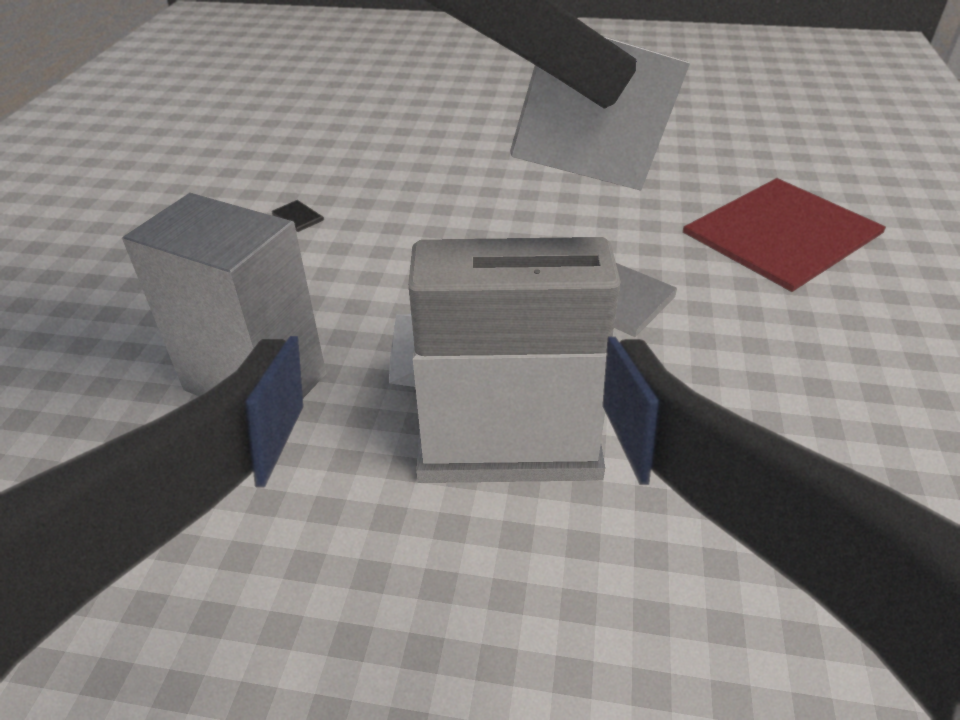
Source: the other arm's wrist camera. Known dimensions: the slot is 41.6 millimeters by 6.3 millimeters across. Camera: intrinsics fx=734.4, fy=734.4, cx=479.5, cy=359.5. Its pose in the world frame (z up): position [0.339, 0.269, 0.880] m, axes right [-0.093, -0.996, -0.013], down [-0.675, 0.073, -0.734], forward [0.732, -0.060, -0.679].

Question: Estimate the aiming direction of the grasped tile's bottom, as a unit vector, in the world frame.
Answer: [-0.21, 0.30, -0.93]

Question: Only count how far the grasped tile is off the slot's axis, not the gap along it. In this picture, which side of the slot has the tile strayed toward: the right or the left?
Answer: It has strayed toward the right.

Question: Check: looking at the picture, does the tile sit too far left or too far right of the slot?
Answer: Too far right

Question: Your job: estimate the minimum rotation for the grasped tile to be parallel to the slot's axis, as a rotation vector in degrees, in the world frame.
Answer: [-17, -12, 0]

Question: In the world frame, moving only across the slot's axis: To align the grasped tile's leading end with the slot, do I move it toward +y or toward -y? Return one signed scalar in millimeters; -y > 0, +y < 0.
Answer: -10.8

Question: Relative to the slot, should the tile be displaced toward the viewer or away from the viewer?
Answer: Toward the viewer

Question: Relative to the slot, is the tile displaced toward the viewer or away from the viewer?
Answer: Away from the viewer

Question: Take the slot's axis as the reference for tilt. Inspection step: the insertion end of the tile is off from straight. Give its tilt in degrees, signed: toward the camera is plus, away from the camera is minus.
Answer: 16°

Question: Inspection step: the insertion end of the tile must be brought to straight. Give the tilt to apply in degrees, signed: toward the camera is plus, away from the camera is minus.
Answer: -16°

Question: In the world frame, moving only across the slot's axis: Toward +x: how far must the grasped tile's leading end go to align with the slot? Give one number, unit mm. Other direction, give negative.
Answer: 0.2

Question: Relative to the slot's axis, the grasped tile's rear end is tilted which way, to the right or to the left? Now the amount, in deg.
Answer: Right, 14°

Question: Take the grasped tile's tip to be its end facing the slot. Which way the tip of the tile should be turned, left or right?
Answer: It should be turned to the right.
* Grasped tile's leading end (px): (575, 171)
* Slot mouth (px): (535, 261)
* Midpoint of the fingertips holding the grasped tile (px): (617, 82)
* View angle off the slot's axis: 55°
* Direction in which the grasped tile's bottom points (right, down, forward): [-0.26, 0.85, 0.46]
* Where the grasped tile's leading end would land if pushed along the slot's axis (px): (568, 259)
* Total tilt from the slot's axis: 21°
